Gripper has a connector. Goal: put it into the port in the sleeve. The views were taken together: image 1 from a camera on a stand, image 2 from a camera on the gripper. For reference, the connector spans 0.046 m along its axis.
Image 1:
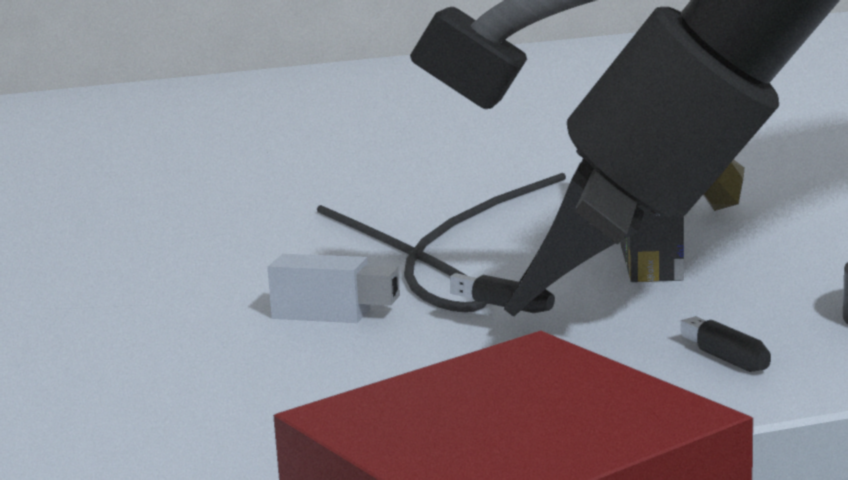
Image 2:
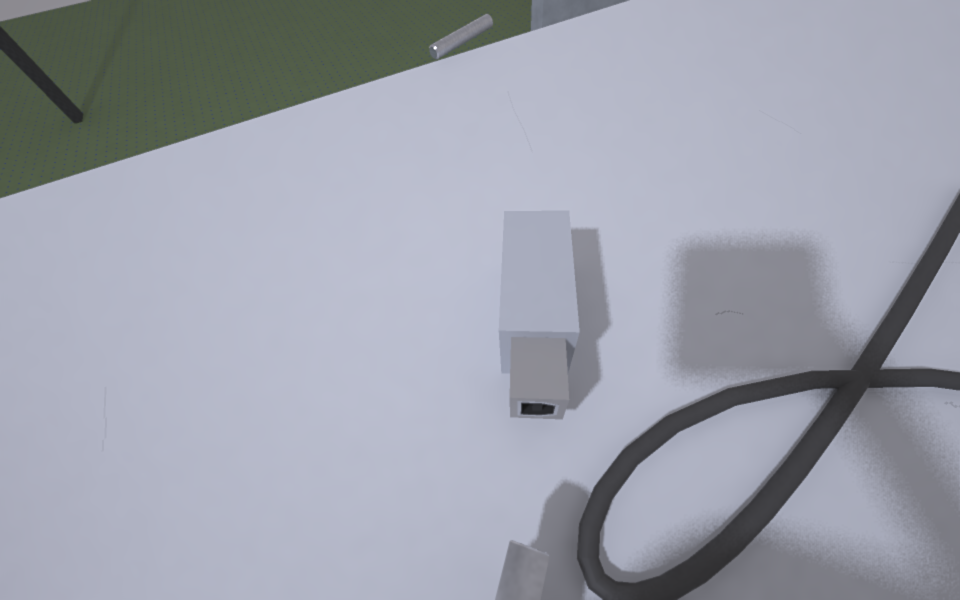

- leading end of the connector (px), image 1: (453, 282)
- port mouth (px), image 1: (394, 285)
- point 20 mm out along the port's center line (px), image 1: (439, 287)
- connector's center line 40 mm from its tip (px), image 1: (537, 299)
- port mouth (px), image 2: (537, 409)
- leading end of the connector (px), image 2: (529, 546)
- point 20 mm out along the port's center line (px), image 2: (539, 505)
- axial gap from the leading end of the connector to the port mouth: 27.3 mm
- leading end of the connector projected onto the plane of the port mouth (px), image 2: (528, 403)
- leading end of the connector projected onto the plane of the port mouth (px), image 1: (393, 279)
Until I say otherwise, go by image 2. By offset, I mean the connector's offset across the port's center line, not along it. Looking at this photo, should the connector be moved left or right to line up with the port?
It should be moved right.
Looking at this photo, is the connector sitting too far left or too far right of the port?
It's sitting too far left.
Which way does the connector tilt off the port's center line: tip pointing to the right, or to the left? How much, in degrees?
right, 15°
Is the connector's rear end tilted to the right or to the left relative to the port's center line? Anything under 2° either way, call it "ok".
left
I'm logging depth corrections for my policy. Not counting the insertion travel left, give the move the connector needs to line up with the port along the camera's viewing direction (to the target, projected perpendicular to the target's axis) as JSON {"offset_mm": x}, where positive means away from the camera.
{"offset_mm": 3.6}
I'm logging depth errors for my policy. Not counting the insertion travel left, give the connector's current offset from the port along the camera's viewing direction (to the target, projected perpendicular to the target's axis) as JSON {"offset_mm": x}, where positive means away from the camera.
{"offset_mm": -3.6}
